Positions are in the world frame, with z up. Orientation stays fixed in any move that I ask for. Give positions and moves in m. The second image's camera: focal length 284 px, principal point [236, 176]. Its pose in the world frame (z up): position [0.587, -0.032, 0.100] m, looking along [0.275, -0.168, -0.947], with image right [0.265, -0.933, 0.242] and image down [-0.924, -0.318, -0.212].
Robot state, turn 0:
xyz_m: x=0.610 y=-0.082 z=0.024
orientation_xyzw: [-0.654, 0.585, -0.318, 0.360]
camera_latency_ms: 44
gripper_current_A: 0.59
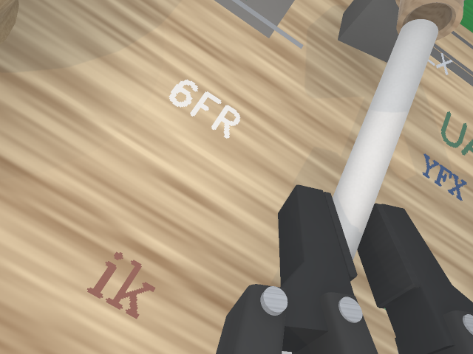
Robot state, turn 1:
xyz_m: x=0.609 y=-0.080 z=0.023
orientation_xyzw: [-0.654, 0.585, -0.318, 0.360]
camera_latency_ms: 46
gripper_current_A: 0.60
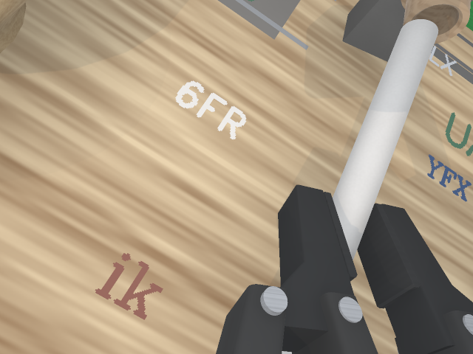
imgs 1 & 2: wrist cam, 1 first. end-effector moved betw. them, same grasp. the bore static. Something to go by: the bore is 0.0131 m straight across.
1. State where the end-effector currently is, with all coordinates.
x=0.609 y=-0.080 z=0.023
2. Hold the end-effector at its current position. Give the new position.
x=0.609 y=-0.080 z=0.023
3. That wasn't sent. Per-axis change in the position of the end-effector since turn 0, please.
x=-0.001 y=0.002 z=-0.001
